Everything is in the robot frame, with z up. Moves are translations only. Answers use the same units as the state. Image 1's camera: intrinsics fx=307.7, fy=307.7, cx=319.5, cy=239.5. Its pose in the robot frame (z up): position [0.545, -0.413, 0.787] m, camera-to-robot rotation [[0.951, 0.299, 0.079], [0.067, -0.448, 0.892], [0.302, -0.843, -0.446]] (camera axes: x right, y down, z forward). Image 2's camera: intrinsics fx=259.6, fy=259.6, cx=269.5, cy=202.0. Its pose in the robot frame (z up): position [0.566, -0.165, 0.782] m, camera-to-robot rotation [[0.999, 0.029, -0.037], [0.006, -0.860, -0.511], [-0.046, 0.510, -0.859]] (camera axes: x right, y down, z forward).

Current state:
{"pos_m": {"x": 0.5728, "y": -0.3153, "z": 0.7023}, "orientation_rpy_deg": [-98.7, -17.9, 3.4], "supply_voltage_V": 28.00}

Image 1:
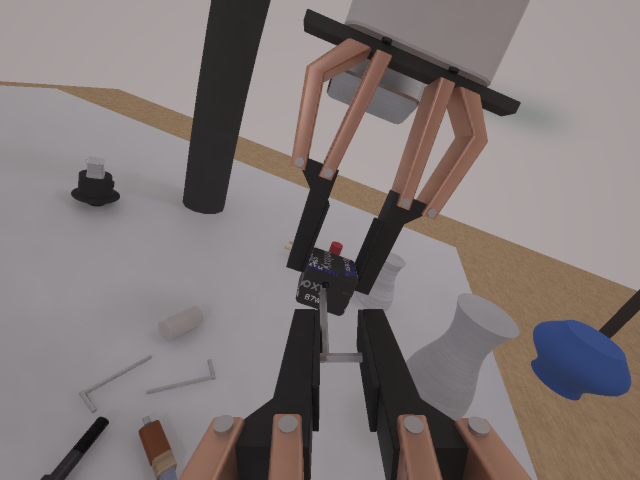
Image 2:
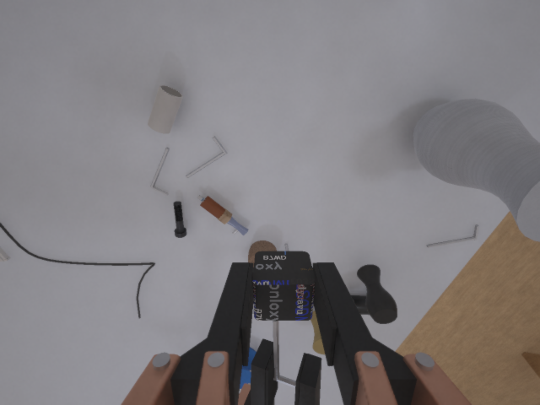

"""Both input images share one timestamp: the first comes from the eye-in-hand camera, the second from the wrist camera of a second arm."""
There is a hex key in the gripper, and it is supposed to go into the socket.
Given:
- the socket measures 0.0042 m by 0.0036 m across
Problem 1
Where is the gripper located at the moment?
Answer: {"x": 0.5728, "y": -0.3153, "z": 0.7023}
